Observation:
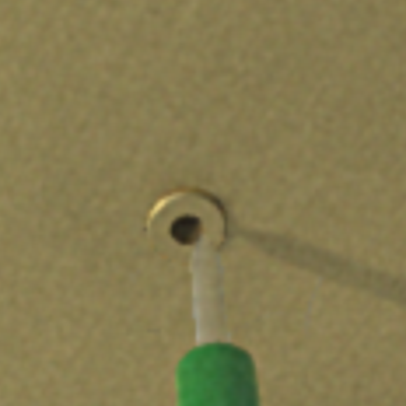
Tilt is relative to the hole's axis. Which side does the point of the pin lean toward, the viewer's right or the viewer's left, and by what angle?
The viewer's right, 3°
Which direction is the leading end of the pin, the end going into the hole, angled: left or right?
right
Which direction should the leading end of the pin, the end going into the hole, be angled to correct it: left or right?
left
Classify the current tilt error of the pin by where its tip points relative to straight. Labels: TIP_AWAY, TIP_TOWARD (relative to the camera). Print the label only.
TIP_TOWARD
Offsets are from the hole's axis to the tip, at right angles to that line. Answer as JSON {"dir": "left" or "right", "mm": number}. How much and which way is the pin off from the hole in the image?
{"dir": "right", "mm": 1.9}
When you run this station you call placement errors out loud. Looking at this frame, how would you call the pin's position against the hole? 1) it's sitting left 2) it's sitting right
2
